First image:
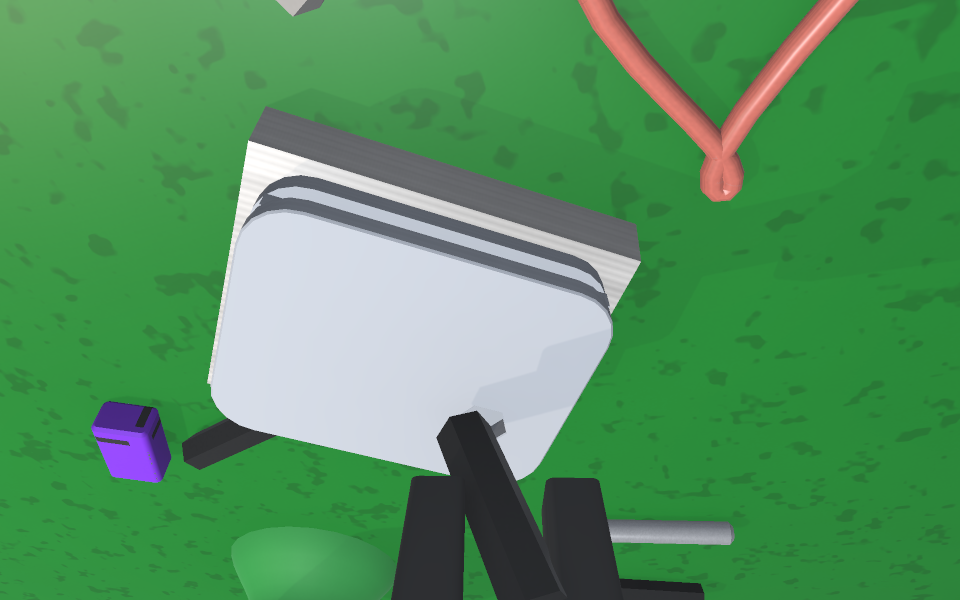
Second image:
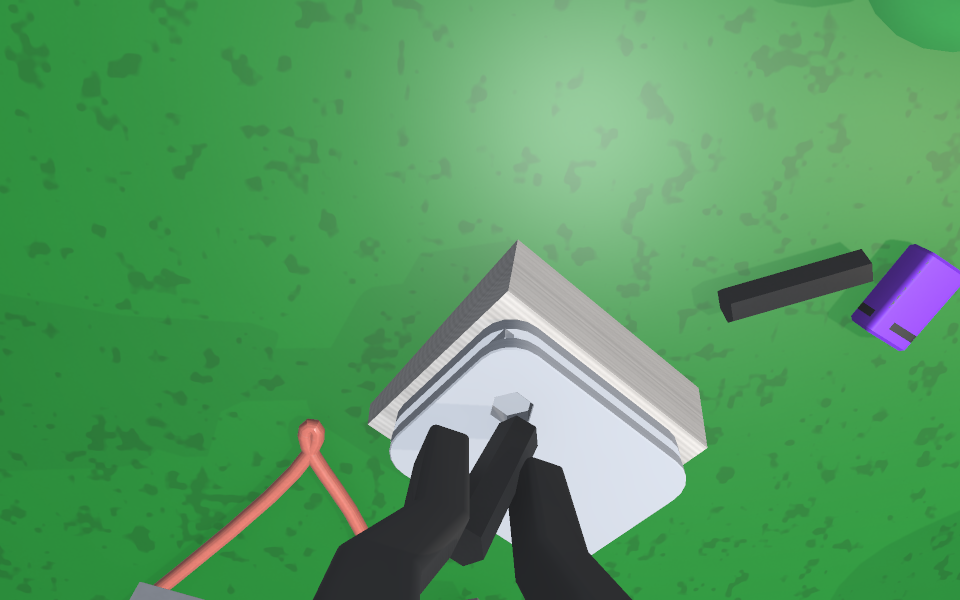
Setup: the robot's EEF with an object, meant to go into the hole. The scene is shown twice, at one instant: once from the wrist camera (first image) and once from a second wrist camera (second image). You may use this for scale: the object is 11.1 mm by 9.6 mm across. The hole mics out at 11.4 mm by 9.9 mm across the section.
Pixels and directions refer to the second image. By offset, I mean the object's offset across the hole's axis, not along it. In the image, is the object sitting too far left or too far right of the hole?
Right

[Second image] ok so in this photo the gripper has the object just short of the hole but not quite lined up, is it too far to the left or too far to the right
too far to the right

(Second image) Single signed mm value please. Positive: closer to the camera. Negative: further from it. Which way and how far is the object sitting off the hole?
-4.1

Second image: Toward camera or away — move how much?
4.1 mm toward the camera.

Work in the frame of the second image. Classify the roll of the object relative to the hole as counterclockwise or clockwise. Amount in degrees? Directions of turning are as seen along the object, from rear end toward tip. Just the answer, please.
18.6° counterclockwise

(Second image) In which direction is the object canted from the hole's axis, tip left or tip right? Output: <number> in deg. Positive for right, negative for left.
16.8

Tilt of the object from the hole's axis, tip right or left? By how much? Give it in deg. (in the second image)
16.8° right

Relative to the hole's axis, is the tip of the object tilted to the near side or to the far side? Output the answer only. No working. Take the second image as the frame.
far side

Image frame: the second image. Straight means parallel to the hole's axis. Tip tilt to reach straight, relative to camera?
6.5° toward the camera.
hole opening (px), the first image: (480, 426)
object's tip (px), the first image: (463, 431)
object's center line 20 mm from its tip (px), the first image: (497, 510)
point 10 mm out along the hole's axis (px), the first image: (480, 464)
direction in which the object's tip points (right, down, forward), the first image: [-0.31, -0.54, 0.78]
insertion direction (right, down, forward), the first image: [0.00, -0.58, 0.81]
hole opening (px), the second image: (511, 410)
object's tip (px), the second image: (518, 434)
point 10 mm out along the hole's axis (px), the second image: (511, 436)
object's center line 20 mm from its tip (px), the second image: (492, 483)
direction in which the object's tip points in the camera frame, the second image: [0.34, -0.39, 0.86]
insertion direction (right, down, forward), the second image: [0.05, -0.51, 0.86]
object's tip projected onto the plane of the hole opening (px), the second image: (518, 422)
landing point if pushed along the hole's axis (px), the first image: (463, 415)
